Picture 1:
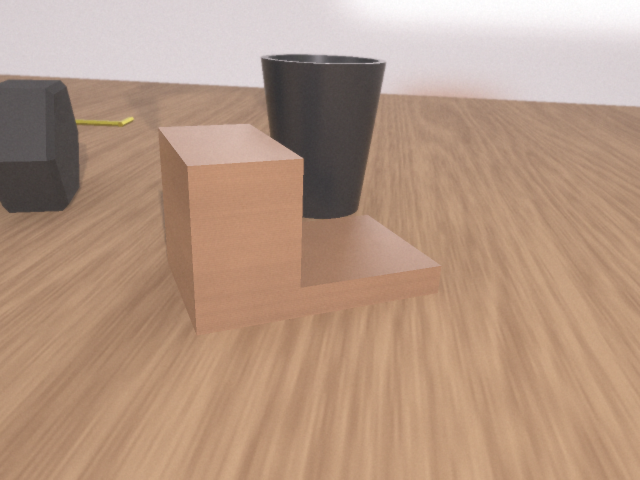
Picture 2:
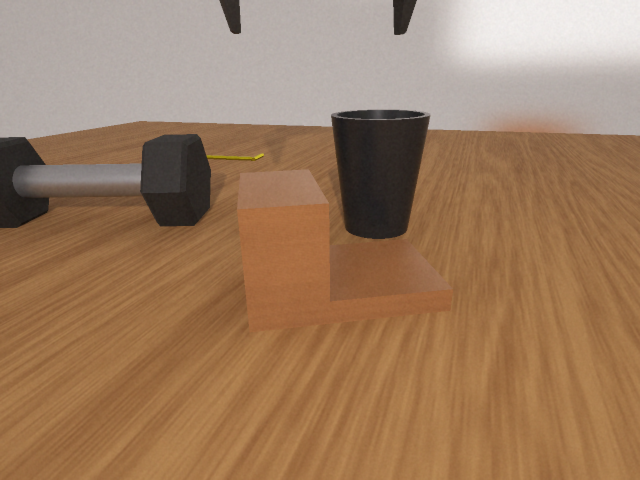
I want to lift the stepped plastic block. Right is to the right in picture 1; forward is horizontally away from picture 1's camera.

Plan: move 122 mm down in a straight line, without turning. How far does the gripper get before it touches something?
About 67 mm
